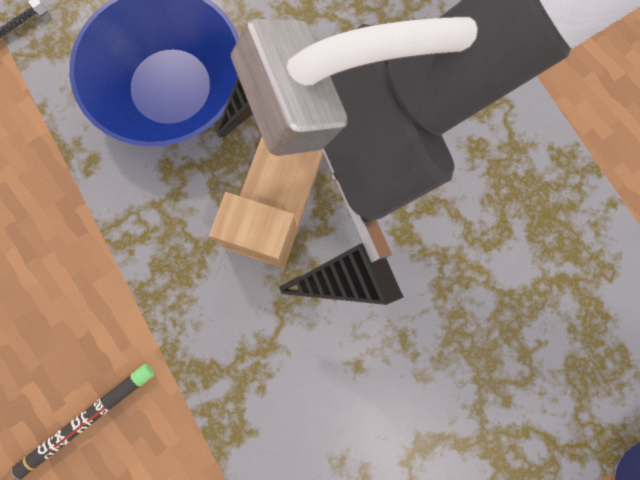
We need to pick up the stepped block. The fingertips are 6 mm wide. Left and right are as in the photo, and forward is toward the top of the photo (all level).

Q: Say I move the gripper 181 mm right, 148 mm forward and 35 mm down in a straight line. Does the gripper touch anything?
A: No
